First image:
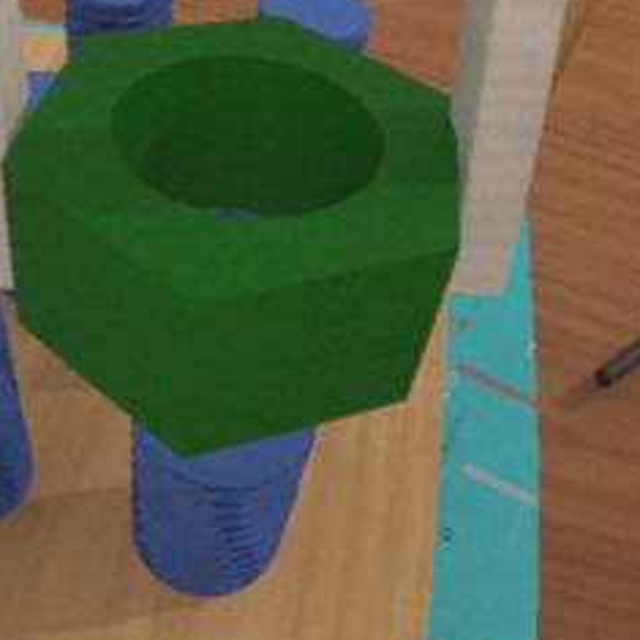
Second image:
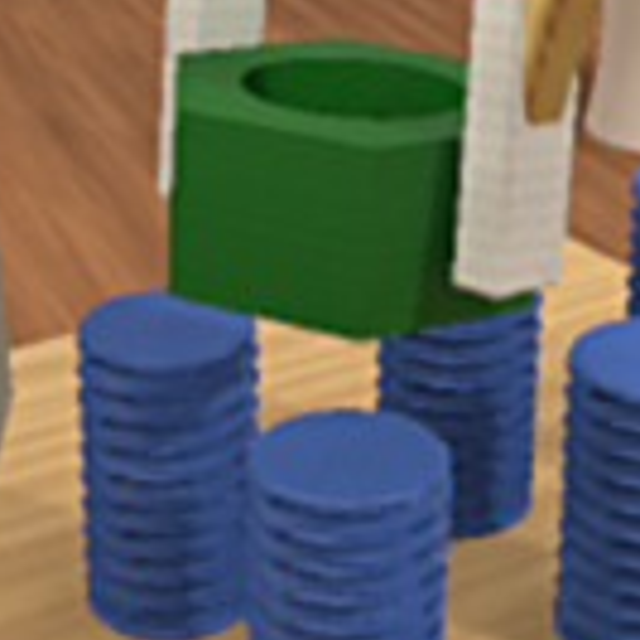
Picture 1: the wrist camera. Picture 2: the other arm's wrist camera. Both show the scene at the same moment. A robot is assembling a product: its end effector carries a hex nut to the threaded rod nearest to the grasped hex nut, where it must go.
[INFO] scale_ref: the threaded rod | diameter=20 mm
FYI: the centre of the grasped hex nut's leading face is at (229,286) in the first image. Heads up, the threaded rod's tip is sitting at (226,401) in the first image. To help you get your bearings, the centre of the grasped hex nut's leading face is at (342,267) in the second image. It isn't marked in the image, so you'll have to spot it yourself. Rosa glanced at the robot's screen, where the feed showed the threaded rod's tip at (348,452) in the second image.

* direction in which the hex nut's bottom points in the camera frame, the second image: [-0.07, 0.95, 0.30]
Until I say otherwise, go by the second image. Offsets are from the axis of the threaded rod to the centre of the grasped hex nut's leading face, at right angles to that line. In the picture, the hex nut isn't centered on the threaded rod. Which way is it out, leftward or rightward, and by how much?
Leftward, 1 mm
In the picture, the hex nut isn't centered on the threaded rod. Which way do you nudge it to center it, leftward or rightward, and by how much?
Rightward, 1 mm
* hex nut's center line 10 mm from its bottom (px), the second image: (350,162)
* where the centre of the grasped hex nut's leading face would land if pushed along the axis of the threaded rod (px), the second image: (340,447)
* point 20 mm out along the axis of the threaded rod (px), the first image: (244,276)
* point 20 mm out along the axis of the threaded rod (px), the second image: (351,255)
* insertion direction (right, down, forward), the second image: [-0.01, 0.93, 0.36]
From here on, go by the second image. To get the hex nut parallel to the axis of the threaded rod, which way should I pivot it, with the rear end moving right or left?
left
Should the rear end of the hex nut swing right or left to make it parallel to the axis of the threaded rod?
left
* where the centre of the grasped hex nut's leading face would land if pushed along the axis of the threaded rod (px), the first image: (214,400)
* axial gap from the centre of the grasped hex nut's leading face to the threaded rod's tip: 18 mm
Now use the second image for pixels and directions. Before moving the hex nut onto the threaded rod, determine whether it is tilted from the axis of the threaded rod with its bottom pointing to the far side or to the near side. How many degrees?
near side, 3.3°
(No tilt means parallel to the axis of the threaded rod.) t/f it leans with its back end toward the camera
false
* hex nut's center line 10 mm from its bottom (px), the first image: (239,198)
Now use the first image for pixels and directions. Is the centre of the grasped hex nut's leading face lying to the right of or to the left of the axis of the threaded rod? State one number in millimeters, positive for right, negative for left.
-1
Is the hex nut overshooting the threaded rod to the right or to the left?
left
